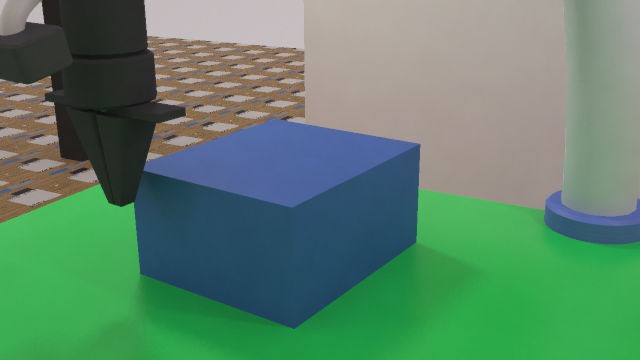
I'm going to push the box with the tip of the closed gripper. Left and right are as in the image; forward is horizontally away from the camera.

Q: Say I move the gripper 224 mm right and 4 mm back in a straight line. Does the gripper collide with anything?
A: Yes
